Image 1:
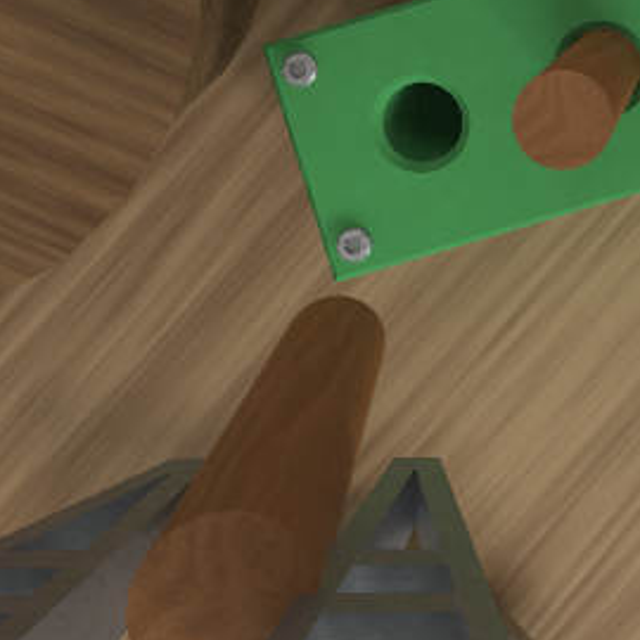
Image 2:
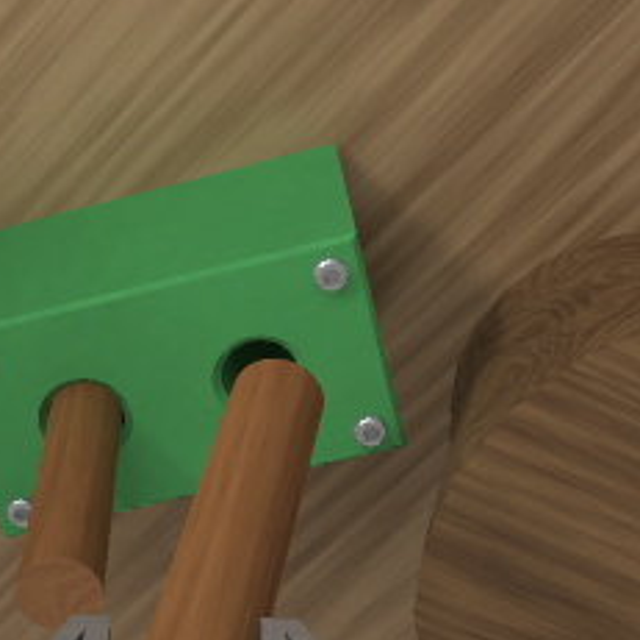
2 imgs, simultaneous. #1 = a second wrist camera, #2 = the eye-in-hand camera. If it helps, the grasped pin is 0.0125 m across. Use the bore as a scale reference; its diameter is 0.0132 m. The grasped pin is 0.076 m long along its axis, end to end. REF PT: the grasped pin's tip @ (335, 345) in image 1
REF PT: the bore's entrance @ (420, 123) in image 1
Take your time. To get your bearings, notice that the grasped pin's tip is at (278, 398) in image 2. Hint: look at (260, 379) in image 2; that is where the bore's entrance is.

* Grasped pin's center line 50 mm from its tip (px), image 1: (278, 477)
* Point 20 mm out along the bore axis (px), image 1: (387, 146)
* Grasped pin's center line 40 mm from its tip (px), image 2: (220, 594)
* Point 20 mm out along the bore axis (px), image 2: (264, 438)
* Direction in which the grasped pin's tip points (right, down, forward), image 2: [0.20, -0.53, 0.82]
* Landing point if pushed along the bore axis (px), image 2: (266, 264)
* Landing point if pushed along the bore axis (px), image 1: (420, 249)

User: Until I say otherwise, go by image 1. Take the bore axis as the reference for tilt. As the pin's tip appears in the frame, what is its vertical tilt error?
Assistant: Tip tilted down

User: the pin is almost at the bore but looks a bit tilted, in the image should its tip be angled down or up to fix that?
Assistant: its tip should be angled up.

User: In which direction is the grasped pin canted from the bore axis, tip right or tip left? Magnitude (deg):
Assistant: Left, 11°

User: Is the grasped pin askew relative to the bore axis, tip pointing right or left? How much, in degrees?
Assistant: Left, 11°

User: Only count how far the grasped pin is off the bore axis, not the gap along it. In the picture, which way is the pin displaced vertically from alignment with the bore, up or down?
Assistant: Down

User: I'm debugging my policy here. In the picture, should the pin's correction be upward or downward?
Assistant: Upward
